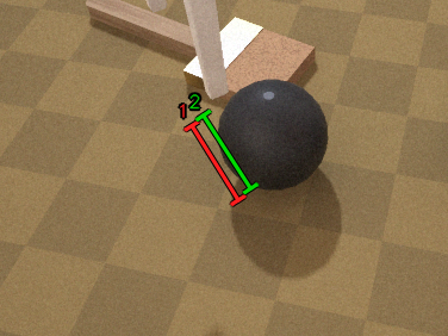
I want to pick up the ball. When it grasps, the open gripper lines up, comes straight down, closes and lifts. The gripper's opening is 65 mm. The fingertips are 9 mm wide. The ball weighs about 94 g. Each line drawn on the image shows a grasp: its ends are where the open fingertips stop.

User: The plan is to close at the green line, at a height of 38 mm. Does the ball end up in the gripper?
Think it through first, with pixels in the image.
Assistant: Open fingertips: (203, 115) and (250, 188)
Way in: clear.
The fingers overlap it by 15 mm from their tips.
They only catch its edge, so the first finger pushes it aside.
Answer: No
